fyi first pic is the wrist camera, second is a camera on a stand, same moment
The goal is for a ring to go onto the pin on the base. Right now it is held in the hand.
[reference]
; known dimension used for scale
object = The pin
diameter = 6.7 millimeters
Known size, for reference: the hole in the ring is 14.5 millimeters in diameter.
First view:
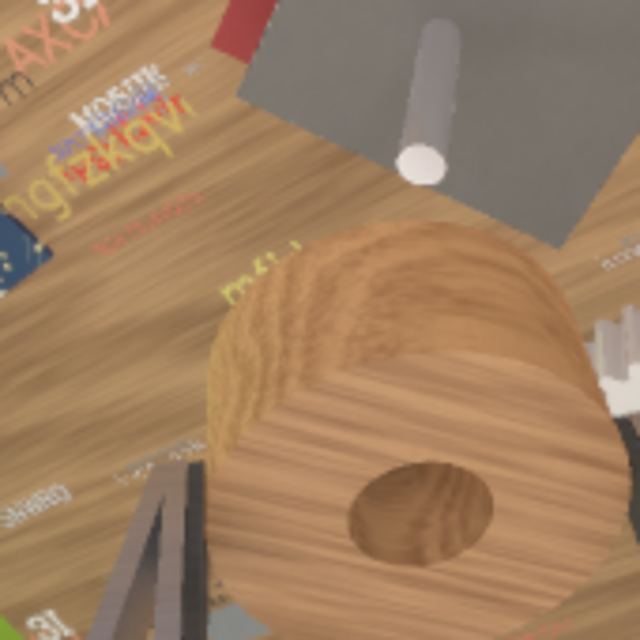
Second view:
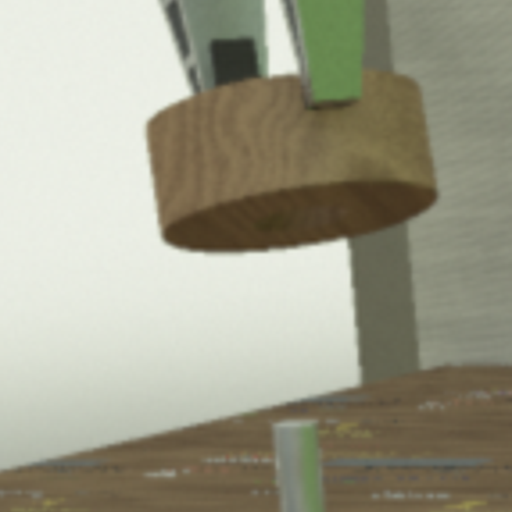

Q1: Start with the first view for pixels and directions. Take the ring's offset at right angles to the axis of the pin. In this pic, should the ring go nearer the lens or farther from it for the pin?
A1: Nearer
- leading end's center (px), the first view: [394, 368]
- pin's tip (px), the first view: [421, 165]
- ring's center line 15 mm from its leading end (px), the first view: [417, 495]
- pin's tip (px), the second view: [294, 423]
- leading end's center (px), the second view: [300, 219]
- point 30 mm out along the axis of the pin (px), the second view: [276, 225]
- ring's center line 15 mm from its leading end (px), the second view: [285, 123]
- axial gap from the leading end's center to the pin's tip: 31 mm
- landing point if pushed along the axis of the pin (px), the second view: [319, 420]
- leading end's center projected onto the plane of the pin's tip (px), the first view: [421, 188]
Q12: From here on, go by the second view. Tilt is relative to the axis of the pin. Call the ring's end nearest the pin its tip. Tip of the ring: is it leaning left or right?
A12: Right.
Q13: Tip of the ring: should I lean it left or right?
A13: Left.
